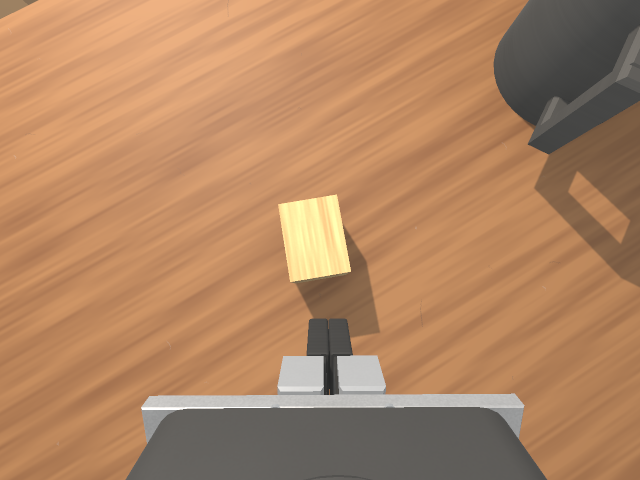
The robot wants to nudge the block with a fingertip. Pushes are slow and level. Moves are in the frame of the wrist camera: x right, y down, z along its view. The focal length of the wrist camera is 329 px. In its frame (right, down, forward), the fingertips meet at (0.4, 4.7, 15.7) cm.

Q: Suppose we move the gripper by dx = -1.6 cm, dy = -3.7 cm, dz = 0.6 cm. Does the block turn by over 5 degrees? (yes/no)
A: yes

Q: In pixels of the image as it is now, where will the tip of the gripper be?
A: (295, 258)

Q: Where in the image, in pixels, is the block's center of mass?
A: (314, 242)

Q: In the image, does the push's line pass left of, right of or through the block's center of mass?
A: Left of it
